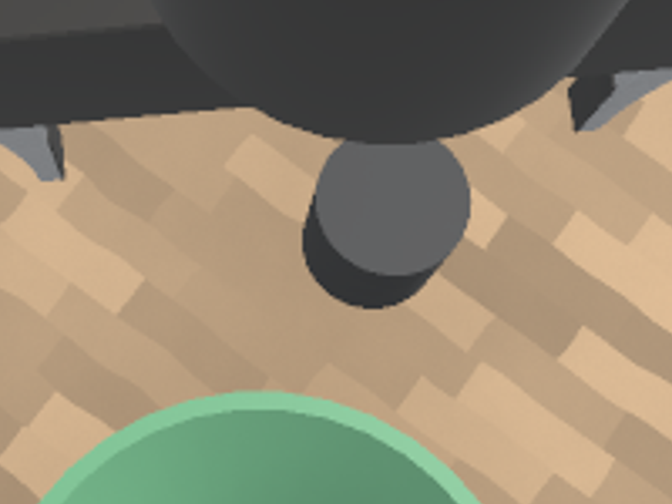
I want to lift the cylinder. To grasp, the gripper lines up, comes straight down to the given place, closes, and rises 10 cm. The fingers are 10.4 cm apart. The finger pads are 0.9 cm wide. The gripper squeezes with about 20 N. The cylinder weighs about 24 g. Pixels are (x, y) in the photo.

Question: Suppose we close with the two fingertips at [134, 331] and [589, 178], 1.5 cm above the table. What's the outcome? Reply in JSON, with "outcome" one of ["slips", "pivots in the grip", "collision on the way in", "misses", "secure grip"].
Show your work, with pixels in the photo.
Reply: Way in: clear.
The fingers overlap it by 1.9 cm from their tips.
Width at the pads: 3.0 cm
Once gripped, the pads press on it about 5° from head-on.
Weight: about 24 g
Center of mass: [381, 222], 0.5 cm horizontally from the middle of where it's gripped
The pads can hold that.
Answer: {"outcome": "secure grip"}
